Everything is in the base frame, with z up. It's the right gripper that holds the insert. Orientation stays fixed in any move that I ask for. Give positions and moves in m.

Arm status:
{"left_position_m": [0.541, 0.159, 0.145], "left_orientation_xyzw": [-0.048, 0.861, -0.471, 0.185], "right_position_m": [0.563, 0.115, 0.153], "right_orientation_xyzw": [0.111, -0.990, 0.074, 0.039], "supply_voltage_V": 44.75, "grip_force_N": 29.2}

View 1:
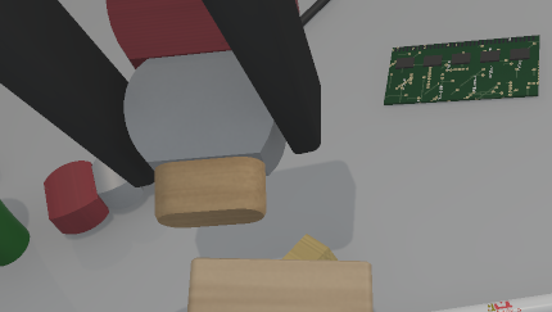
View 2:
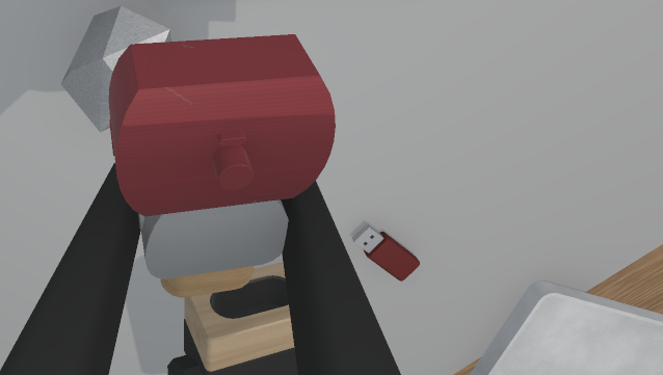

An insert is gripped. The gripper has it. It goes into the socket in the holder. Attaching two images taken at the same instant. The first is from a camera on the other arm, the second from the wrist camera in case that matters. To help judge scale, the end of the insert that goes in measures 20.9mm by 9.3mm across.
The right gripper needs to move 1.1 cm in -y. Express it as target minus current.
[0.000, -0.011, 0.000]
